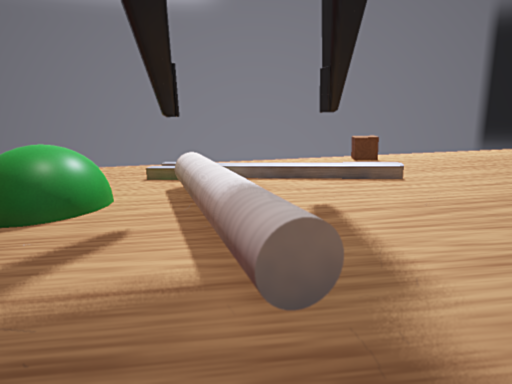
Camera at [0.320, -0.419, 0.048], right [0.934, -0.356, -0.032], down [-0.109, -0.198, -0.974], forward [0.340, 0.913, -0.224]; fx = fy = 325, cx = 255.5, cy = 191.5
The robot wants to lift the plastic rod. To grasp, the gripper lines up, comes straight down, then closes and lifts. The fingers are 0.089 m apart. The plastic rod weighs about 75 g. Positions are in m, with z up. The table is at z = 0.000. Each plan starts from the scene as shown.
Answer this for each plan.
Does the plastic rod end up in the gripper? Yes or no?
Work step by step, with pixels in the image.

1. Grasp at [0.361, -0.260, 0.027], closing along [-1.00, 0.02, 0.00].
Open fingertips: [126, 168] and [300, 155]
Their height above the table: 0.027 m
Way in: clear.
Between the pads: nothing. They close 0.003 m short of it.
Answer: No

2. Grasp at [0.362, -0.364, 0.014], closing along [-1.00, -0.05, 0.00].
Open fingertips: [138, 326] and [479, 237]
Their height above the table: 0.014 m
Way in: clear.
Between the pads: nothing. They close 0.005 m to the side of it.
Answer: No

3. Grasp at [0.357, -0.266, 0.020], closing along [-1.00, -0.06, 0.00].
Open fingertips: [121, 188] and [296, 169]
Their height above the table: 0.020 m
Way in: clear.
The fingers overlap it by 0.005 m from their tips.
They meet a corner or a slope.
That's too steep for friction to hold.
Answer: No

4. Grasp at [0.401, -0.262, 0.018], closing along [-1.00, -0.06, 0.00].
Open fingertips: [215, 181] and [357, 165]
Their height above the table: 0.018 m
Way in: a finger hits the plastic rod at [217, 170].
Answer: No
